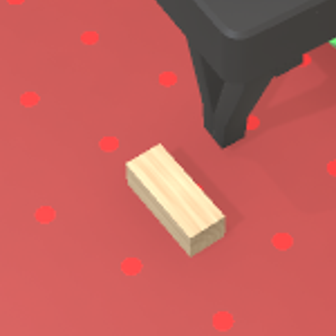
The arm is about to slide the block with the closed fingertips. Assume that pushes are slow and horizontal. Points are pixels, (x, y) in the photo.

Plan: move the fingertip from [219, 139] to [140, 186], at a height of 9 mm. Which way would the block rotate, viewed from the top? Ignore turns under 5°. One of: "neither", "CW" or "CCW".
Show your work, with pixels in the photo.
In the photo, it goes mostly left.
The center of mass is at [174, 199].
The push's line passes above the center of mass.
Pushing left, above the center of mass, turns it counterclockwise.
Answer: CCW
